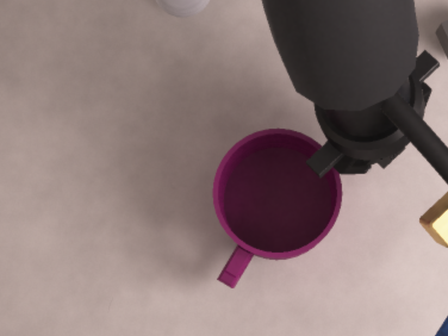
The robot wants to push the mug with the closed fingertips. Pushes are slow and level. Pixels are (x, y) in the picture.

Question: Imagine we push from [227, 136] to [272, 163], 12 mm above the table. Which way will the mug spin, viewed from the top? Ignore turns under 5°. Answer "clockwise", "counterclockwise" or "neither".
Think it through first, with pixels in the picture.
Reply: In the picture, it goes mostly right.
The center of mass is at [273, 205].
The push's line passes above the center of mass.
Pushing right, above the center of mass, turns it clockwise.
Answer: clockwise
